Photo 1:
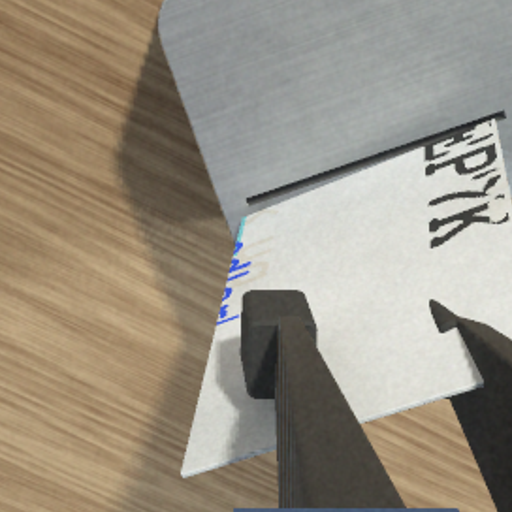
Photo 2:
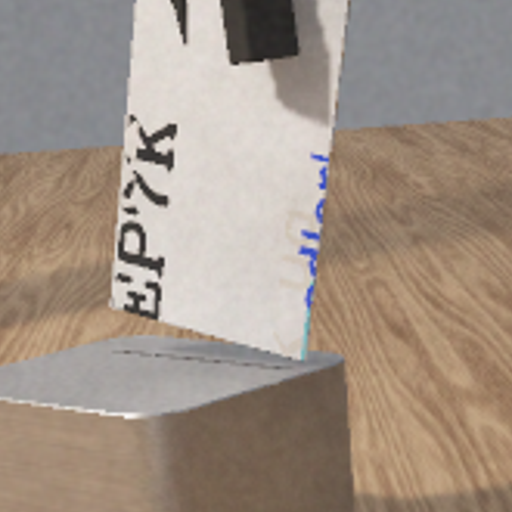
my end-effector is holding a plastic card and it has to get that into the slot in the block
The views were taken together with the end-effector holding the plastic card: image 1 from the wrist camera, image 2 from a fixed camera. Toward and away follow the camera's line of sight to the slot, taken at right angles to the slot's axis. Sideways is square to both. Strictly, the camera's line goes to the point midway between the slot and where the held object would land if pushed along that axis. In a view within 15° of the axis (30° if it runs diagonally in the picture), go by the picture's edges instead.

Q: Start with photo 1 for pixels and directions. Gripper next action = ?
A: Swing the plastic card's back end 10° right and 4° towards the camera, pivoting on its leading end. Twist it 6° clockwise, as seen from its back end. Move the plastic card 2.8 mm right. Then slide it straight in.

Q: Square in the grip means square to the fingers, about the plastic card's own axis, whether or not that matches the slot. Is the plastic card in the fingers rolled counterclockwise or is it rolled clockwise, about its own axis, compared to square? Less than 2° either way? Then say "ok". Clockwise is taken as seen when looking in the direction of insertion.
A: counterclockwise
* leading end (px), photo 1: [363, 171]
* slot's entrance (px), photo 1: [373, 159]
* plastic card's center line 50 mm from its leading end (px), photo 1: [357, 295]
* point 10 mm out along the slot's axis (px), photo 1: [380, 172]
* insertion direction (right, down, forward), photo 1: [0.04, -0.40, 0.92]
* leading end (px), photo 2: [205, 333]
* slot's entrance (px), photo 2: [198, 359]
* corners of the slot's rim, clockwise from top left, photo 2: [112, 351], [118, 350], [291, 368], [286, 369]
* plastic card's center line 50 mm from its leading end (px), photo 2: [228, 104]
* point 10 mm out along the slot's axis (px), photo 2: [194, 315]
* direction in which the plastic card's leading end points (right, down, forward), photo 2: [-0.13, 0.93, 0.34]
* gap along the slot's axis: 6.0 mm
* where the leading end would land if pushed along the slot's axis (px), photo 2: [207, 360]
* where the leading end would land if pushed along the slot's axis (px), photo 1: [360, 163]

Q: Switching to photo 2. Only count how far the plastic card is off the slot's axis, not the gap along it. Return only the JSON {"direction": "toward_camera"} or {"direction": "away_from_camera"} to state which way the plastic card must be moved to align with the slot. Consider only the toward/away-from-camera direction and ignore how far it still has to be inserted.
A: {"direction": "away_from_camera"}

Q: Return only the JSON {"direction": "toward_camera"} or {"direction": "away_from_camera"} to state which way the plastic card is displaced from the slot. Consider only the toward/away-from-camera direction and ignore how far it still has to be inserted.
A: {"direction": "toward_camera"}
